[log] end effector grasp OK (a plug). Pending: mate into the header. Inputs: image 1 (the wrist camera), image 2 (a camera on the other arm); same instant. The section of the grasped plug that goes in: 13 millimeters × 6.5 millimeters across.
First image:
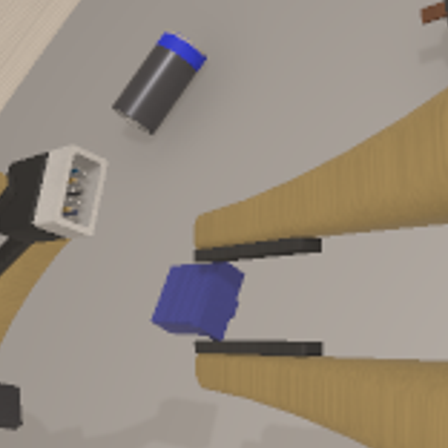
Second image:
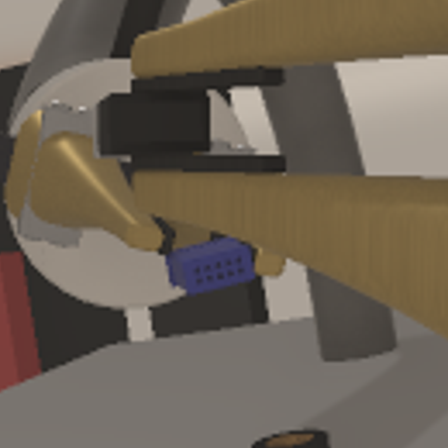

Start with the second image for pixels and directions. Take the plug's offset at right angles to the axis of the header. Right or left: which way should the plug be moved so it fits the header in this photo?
left

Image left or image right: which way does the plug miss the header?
Image right

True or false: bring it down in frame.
False

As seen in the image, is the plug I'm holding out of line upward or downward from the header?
downward
